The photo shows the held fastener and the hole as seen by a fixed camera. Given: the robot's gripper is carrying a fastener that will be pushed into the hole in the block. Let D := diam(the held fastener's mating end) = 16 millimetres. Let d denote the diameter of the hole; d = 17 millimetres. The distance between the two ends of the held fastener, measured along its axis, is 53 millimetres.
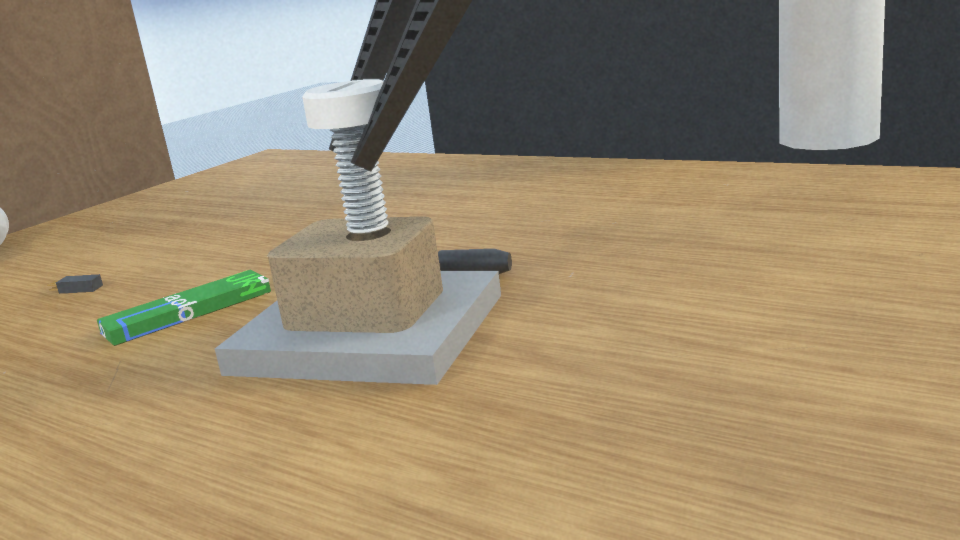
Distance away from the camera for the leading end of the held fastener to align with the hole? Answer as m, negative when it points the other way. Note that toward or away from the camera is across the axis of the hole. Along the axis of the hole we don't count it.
0.000
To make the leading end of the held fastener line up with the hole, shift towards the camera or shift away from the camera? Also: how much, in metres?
0.000 m
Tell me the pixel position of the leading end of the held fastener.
(368, 227)
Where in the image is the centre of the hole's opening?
(368, 233)
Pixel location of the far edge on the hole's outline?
(367, 227)
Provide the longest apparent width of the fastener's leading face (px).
39
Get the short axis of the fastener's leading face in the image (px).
11
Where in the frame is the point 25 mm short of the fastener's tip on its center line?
(357, 162)
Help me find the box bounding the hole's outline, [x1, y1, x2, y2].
[345, 226, 390, 241]
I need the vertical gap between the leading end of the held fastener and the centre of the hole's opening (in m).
0.003
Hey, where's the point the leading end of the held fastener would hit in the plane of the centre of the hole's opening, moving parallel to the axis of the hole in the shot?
(369, 233)
